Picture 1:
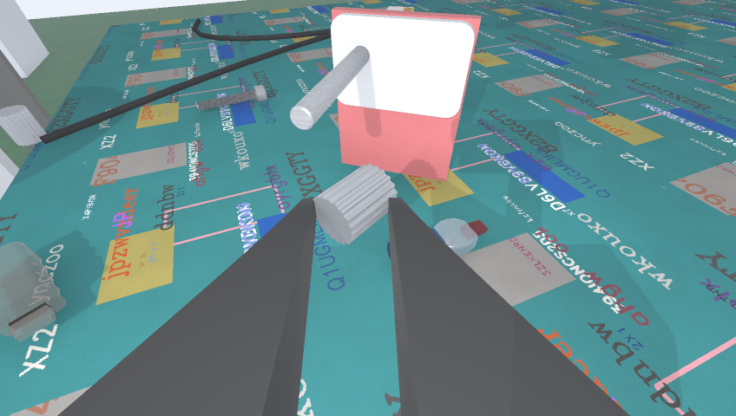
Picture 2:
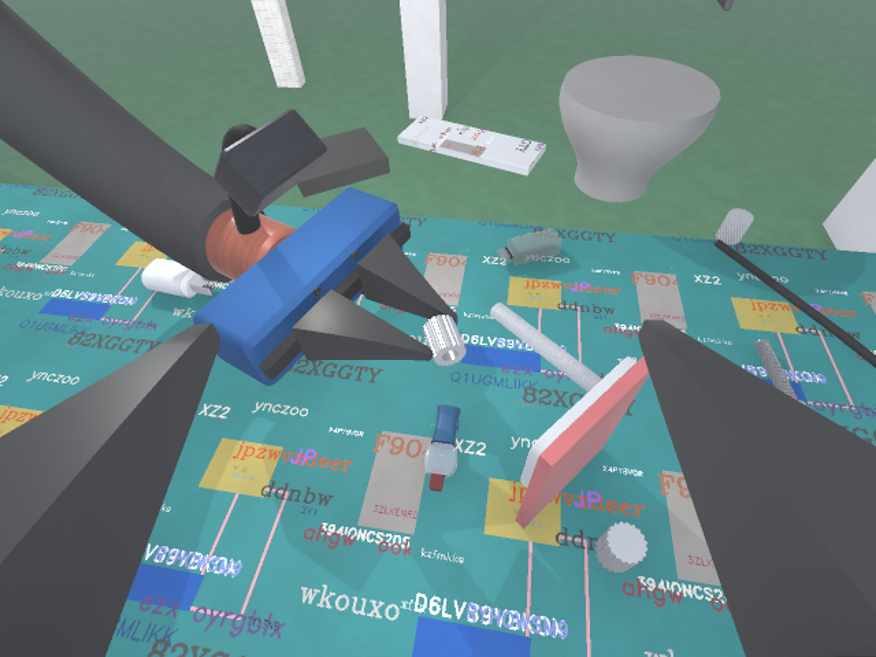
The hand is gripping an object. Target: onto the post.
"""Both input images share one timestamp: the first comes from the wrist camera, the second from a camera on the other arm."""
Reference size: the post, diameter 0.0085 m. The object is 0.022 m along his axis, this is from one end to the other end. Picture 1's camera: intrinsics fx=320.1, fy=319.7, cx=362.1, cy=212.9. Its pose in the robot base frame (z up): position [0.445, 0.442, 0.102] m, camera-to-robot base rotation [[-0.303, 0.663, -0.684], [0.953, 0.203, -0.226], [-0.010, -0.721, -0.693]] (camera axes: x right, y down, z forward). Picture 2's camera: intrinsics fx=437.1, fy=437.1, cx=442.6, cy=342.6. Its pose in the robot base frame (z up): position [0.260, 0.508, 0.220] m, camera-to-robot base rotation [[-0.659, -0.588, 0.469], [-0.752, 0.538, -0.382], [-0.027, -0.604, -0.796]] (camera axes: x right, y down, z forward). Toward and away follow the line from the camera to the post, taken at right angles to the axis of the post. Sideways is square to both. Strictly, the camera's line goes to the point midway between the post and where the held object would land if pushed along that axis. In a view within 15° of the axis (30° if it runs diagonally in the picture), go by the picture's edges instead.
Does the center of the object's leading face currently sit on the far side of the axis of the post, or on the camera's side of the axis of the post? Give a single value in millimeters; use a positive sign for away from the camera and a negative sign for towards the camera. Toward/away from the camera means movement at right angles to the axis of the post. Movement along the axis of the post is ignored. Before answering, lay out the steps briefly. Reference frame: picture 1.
Picture 1: leading end at [377, 187], post at [300, 119]
Picture 2: leading end at [450, 355], post at [495, 308]
Let g be the gap along the axis, d the offset away from picture 1's camera, and s the offset to the right in picture 1
s ≈ 33.7 mm
In picture 1 it looks -1.9 mm out along the axis: 0.63 g + 0.75 d - 0.18 s = -1.9
In picture 2 it looks 3.4 mm out along the axis: 0.9 g - 0.43 d + 0.03 s = 3.4
Solving: g = 3.8 mm, d = 2.4 mm
Answer: 2.4

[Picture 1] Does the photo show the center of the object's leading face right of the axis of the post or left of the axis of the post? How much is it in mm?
33.7 mm right

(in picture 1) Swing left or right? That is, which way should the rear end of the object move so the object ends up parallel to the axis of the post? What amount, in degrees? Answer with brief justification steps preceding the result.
Leading end at [377, 187]
20 mm back along its center line: [335, 218]
If it were straight, that would be at [358, 227]
The difference has a component of 22.8 px left
At about 3.24 px/mm, that's 22.8 / 3.24 = 7.0 mm
Its rear end leans asin(7.0 / 20) = 20° that way, so its leading end points right
Answer: 20 deg right

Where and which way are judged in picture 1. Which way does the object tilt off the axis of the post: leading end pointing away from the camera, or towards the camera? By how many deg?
14 deg towards
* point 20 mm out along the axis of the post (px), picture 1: [270, 151]
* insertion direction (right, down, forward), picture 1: [0.30, -0.66, 0.68]
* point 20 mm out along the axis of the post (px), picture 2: [468, 287]
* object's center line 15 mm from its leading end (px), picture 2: [442, 334]
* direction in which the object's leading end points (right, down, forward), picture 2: [0.28, 0.75, -0.60]
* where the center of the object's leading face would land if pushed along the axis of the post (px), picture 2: [455, 360]
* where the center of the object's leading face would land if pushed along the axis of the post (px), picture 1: [380, 180]

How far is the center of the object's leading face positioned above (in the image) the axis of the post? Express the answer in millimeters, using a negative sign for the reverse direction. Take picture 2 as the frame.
-33.6
